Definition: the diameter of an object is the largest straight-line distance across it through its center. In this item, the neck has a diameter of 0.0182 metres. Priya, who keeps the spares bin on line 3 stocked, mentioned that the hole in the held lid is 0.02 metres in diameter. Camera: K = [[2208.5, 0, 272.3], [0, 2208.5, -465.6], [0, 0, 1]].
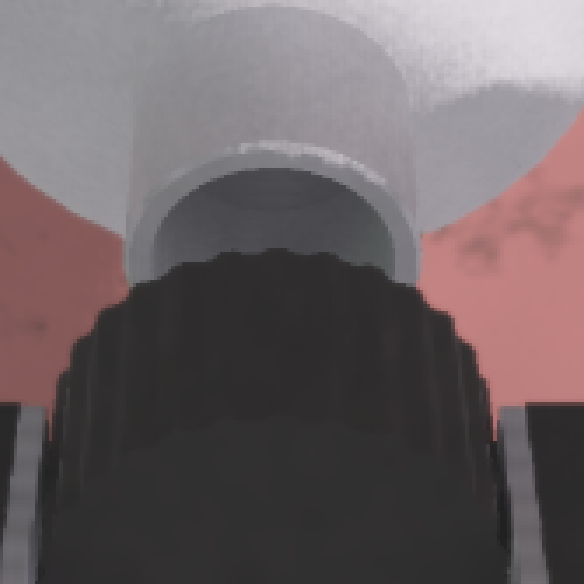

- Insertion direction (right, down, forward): [0.00, -0.43, 0.90]
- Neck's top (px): (272, 263)
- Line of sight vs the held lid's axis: 46°
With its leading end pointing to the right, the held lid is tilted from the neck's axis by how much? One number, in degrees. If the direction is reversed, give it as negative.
-1
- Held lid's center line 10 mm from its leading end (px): (274, 564)
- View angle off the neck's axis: 44°
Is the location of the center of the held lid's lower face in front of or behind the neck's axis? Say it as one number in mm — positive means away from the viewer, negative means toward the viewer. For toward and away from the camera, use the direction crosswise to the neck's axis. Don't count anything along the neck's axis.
2
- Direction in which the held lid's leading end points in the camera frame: [-0.01, -0.41, 0.91]
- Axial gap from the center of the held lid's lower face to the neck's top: 10 mm
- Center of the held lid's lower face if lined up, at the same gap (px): (273, 389)
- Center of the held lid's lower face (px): (271, 418)
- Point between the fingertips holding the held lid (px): (272, 464)
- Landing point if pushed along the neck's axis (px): (272, 292)
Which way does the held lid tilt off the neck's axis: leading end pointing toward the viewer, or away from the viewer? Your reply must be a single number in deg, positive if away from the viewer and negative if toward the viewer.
1
